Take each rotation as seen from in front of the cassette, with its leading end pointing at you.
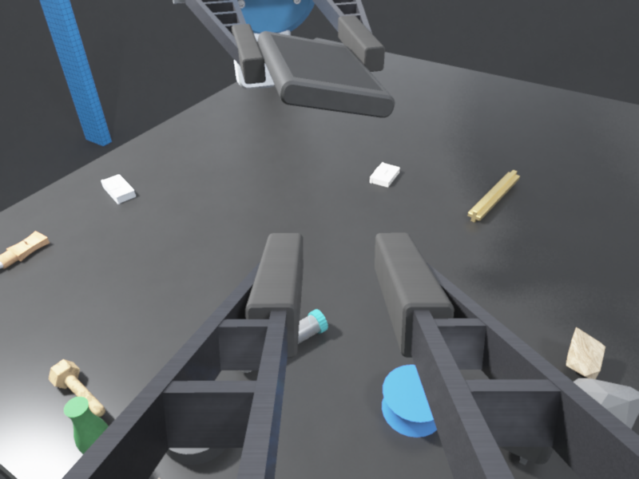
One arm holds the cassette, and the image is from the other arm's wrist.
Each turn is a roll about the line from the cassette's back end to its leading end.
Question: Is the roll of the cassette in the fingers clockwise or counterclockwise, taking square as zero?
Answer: clockwise
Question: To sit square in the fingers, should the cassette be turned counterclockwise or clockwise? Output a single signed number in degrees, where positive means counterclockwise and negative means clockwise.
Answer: 14
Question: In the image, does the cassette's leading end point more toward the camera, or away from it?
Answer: toward
